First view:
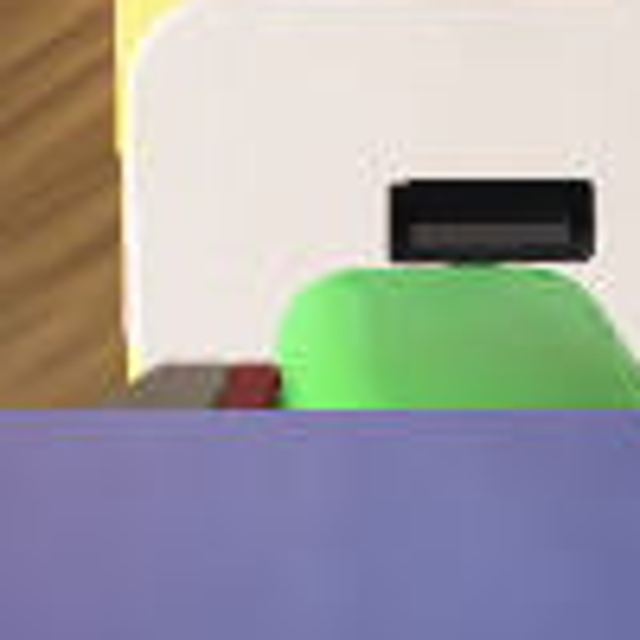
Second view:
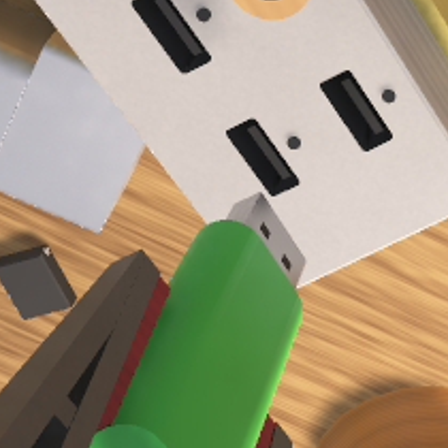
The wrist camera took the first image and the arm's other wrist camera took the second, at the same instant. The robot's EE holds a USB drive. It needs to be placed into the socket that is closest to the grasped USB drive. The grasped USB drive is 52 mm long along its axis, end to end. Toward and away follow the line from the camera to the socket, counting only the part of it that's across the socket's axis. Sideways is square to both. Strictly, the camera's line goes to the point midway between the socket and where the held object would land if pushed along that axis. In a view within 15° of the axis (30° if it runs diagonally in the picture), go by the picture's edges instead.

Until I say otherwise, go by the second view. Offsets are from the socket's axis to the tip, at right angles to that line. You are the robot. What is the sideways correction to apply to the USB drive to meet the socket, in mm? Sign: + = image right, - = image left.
-4 mm
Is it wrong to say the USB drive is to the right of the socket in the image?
No
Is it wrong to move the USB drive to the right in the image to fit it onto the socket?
Yes
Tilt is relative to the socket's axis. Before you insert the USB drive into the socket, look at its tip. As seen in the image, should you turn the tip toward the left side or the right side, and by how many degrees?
The left side, 4 degrees
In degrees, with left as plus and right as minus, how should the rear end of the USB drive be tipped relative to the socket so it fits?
-4°
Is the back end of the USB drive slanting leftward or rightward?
It slants leftward.
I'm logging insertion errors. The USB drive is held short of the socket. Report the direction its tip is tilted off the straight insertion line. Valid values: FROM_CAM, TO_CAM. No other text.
FROM_CAM
